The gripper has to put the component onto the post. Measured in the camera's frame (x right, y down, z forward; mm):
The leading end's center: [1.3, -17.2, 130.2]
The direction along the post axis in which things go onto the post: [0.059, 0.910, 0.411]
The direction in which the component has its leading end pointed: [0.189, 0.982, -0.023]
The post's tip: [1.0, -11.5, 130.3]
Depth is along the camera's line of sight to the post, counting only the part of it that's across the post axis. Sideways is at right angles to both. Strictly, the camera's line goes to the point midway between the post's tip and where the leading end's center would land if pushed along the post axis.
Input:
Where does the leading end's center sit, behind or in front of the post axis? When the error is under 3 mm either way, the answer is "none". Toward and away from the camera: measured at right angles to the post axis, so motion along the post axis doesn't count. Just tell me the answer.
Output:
none

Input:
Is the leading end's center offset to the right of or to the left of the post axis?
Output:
Right

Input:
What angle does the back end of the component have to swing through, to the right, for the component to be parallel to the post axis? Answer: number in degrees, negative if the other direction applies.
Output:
8

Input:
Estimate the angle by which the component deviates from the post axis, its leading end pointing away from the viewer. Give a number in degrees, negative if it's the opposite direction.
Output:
-25
